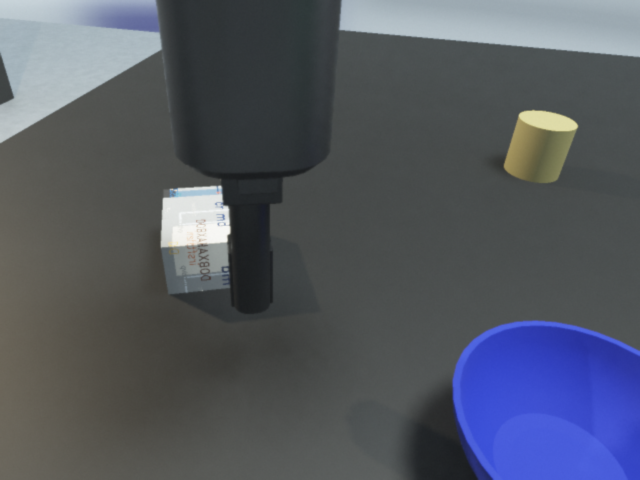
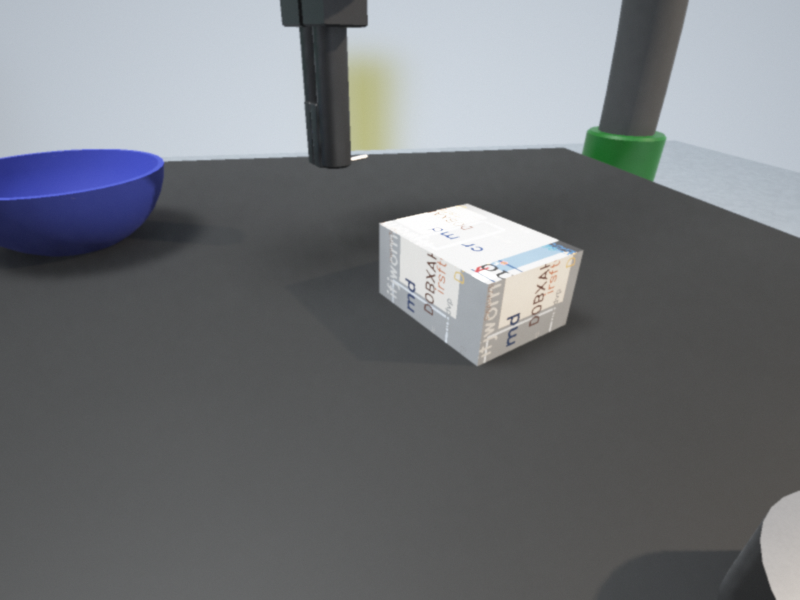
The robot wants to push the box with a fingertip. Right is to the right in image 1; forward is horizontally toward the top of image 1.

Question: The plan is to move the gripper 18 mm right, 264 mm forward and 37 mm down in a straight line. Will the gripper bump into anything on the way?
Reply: No.
